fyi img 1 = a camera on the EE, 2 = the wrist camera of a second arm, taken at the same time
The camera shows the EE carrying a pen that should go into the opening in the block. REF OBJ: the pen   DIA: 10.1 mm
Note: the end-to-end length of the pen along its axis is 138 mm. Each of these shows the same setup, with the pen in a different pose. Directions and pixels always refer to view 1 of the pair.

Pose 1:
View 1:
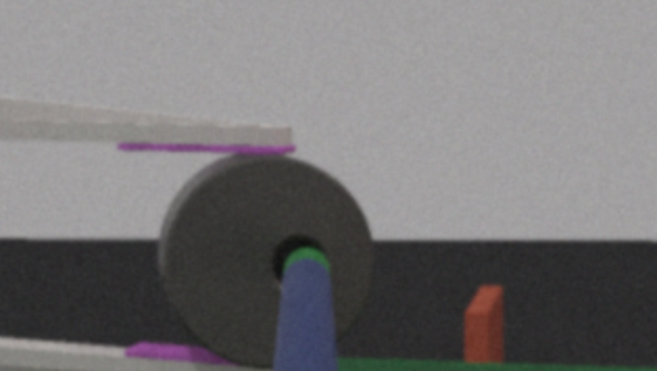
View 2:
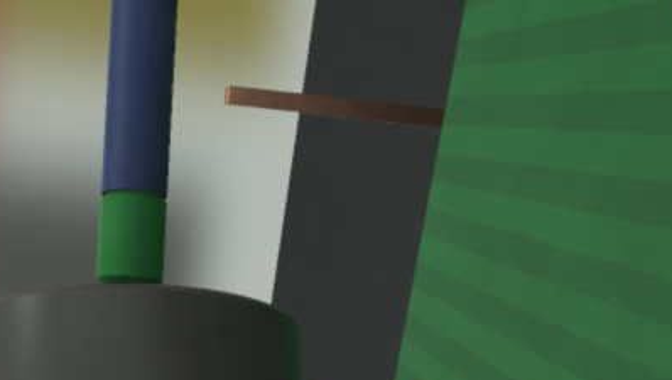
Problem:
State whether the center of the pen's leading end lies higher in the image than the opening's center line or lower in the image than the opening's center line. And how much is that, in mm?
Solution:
0.2 mm higher
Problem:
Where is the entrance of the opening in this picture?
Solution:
[299, 265]

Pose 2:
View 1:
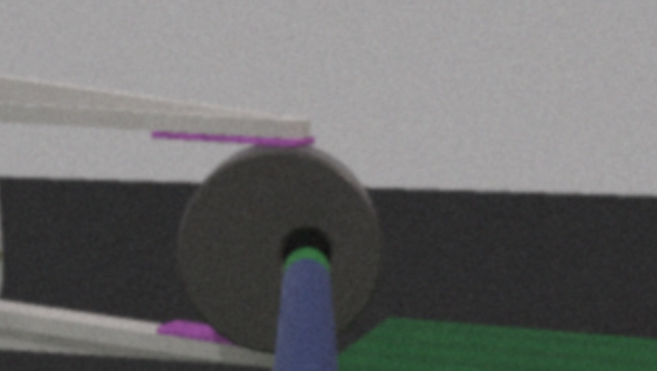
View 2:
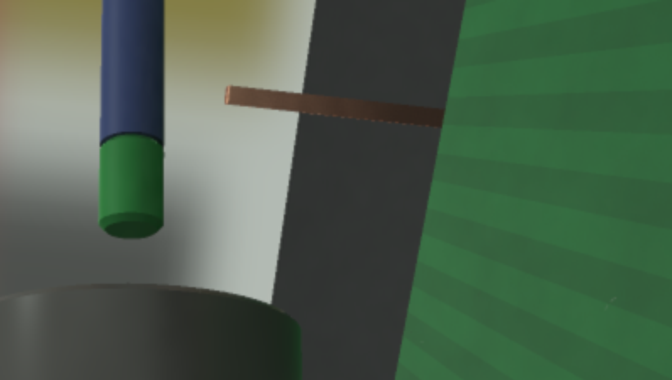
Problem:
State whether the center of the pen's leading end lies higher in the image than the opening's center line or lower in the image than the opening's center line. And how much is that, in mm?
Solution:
0.0 mm
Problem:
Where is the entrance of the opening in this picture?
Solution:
[307, 256]

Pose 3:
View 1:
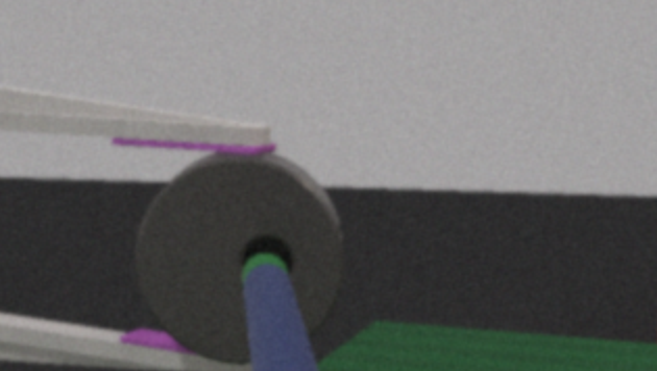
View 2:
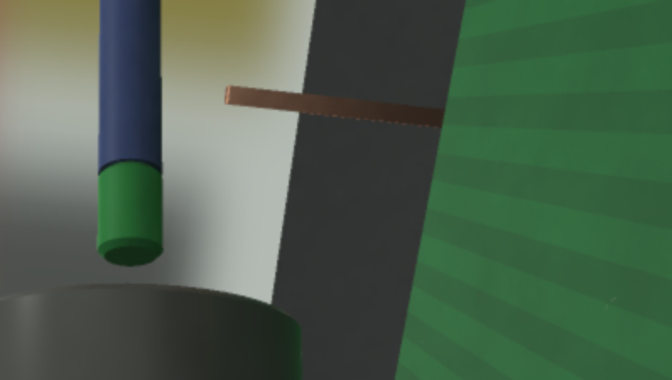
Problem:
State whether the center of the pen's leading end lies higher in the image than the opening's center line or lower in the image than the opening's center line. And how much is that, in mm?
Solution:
0.1 mm higher
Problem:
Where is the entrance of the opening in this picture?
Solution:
[267, 265]

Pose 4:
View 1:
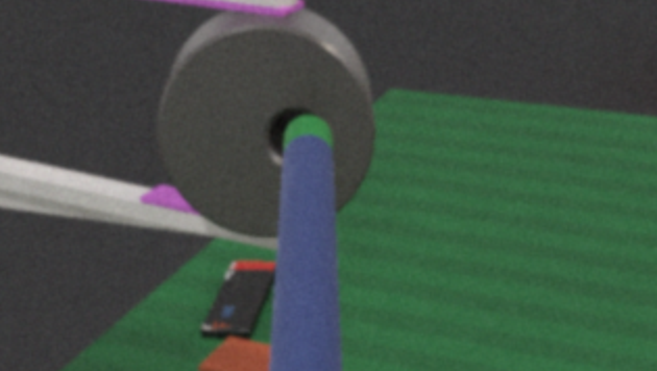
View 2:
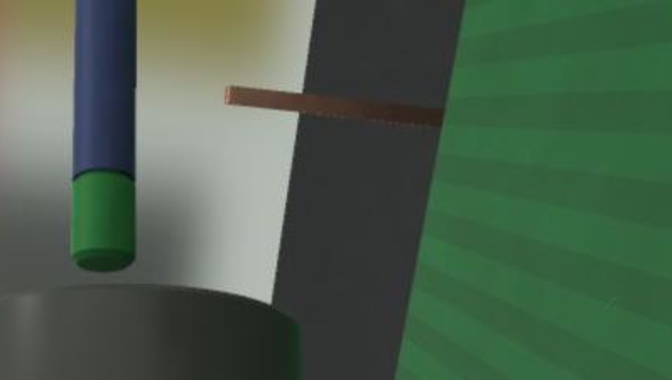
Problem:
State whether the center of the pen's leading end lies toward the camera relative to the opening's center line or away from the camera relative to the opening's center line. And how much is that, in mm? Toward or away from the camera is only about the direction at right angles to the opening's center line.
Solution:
4.3 mm toward
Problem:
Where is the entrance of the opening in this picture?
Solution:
[294, 138]

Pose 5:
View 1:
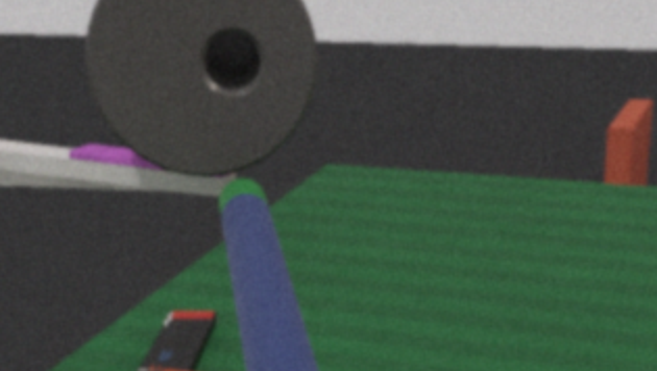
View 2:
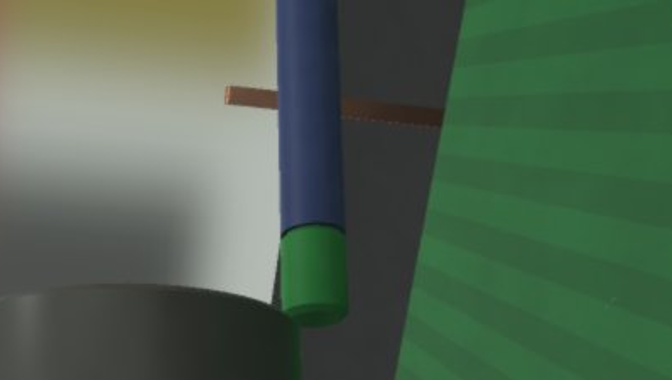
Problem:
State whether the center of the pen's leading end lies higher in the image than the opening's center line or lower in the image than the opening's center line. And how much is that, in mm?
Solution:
28.3 mm lower
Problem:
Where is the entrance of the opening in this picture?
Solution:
[232, 62]
